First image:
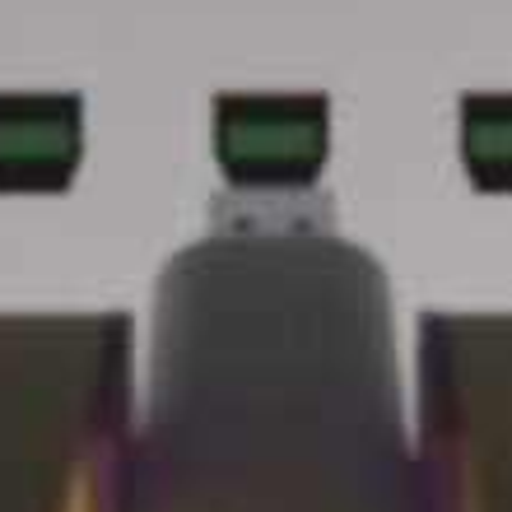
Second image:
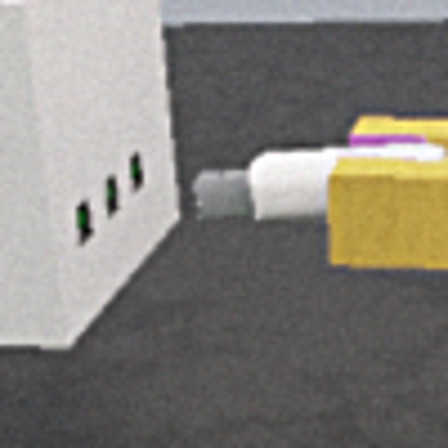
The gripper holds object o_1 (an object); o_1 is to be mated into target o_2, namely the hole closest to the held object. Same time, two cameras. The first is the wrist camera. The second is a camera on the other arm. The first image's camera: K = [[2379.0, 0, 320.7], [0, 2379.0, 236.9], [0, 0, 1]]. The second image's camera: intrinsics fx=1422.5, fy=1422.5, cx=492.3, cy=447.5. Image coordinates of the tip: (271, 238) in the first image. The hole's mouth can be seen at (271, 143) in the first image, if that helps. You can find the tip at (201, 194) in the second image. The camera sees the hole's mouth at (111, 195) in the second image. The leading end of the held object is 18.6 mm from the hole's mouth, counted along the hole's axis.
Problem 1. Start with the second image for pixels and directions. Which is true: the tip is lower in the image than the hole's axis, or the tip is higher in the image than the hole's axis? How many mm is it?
higher, 1 mm
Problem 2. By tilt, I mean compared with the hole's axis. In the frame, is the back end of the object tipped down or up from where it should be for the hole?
up
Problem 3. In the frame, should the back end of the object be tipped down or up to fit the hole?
down
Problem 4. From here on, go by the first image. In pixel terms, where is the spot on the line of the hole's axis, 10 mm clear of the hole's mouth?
(271, 187)
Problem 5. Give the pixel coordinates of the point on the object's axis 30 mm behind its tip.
(274, 478)
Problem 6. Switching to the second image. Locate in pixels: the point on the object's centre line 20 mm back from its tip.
(298, 187)
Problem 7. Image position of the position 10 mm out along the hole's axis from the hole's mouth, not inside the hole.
(160, 196)
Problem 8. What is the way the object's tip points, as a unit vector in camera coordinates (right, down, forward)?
[-0.99, 0.05, 0.10]
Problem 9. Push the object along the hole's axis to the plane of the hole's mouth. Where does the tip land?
(111, 191)
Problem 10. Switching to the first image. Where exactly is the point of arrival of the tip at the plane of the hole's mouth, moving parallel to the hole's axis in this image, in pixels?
(271, 152)
